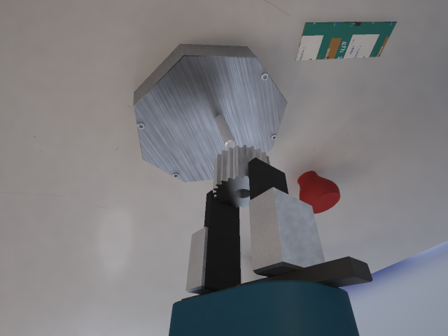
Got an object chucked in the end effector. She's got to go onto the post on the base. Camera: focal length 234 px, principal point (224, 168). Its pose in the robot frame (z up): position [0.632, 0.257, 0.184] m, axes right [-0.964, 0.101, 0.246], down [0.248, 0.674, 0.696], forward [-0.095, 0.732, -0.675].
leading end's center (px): (241, 164)
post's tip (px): (230, 145)
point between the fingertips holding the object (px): (243, 183)
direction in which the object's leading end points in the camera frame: [0.02, -0.79, 0.61]
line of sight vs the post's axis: 43°
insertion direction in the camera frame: [-0.25, -0.70, 0.67]
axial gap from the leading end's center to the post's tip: 22.0 mm
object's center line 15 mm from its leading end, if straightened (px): (249, 180)
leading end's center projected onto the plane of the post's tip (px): (232, 143)
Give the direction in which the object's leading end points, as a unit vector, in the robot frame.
[-0.27, -0.08, -0.96]
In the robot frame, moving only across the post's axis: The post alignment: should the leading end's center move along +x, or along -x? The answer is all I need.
+x
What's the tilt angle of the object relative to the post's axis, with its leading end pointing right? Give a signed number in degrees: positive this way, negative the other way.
+17
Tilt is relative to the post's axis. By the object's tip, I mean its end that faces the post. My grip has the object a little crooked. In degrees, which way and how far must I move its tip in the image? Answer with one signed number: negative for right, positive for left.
17°
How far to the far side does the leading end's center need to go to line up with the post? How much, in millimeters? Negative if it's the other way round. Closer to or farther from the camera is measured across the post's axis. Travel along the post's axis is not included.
+1.0
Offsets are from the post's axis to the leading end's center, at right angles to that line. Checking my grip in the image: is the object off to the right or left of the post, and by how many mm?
Right, 2.0 mm
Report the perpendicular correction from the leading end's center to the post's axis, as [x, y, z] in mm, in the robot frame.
[1.7, 1.4, 0.0]
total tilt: 17°
